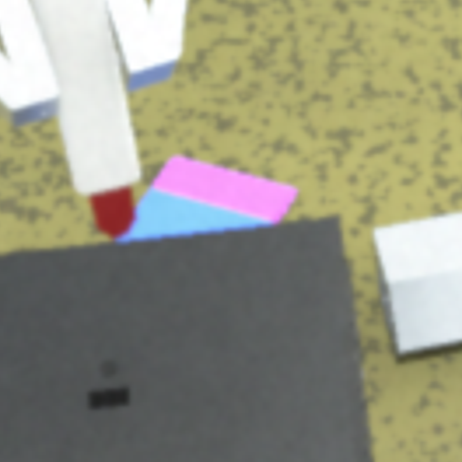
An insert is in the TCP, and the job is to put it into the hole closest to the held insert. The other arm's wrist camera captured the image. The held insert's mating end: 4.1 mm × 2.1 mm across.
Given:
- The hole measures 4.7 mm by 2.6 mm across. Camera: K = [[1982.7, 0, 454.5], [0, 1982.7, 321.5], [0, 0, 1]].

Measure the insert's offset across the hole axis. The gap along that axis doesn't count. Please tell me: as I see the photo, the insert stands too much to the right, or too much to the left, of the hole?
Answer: Too much to the right
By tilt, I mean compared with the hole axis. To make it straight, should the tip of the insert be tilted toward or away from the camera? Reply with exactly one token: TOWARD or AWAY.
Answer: AWAY
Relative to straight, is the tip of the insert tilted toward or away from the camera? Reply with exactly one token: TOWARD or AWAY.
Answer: TOWARD
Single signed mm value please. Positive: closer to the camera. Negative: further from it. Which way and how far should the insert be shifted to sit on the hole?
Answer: -2.3
